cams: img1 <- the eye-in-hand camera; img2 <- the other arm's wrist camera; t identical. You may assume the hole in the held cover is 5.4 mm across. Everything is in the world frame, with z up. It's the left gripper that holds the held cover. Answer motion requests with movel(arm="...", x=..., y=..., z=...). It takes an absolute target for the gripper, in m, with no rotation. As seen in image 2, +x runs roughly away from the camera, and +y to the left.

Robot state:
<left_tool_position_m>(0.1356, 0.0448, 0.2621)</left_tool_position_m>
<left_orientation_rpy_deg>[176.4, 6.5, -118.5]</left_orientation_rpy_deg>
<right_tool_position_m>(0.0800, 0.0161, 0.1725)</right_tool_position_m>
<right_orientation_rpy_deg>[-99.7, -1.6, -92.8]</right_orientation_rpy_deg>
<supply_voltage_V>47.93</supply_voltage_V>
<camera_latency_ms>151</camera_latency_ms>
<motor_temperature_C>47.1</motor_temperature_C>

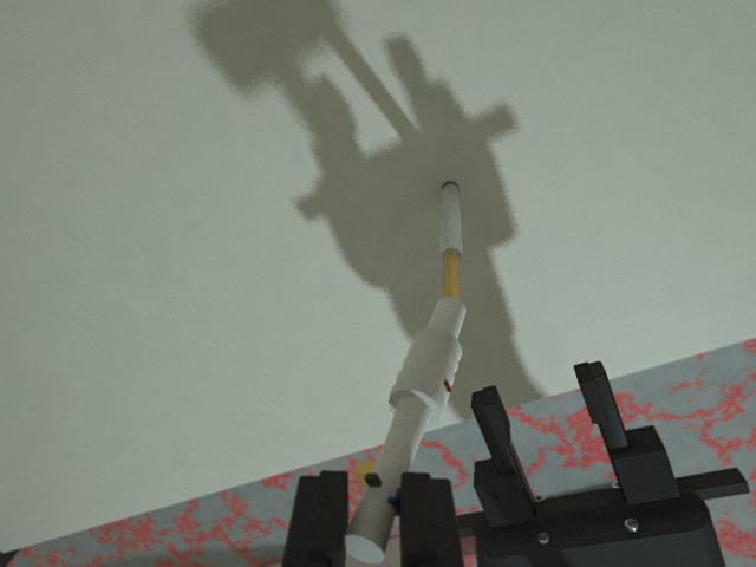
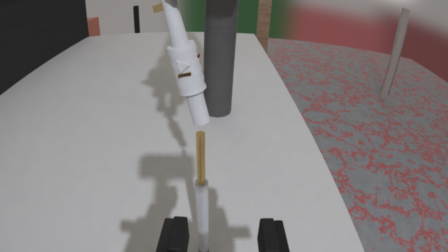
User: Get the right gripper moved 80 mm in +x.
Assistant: movel(arm="right", x=0.1600, y=0.0161, z=0.1725)
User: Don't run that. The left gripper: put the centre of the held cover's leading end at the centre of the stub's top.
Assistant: movel(arm="left", x=0.1336, y=0.0455, z=0.2553)
